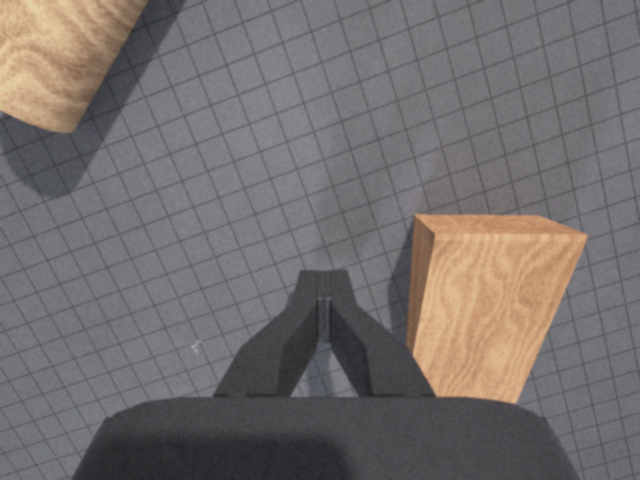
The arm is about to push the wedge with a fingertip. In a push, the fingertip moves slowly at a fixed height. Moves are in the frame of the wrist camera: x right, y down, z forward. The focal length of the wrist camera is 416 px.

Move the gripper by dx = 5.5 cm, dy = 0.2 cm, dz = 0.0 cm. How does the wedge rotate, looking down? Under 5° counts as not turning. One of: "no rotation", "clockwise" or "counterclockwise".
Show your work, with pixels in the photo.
The push goes from [323, 291] to [488, 299].
In the photo, it goes mostly right.
The center of mass is at [478, 296].
The push's line passes through the center of mass.
Pushing right, through the center of mass, slides it with almost no turn.
Answer: no rotation

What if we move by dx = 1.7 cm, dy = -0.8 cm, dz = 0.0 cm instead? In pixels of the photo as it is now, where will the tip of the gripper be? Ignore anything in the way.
[375, 266]

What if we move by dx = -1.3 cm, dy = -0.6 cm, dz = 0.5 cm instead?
[286, 273]

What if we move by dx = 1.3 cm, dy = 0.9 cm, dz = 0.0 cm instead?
[361, 318]
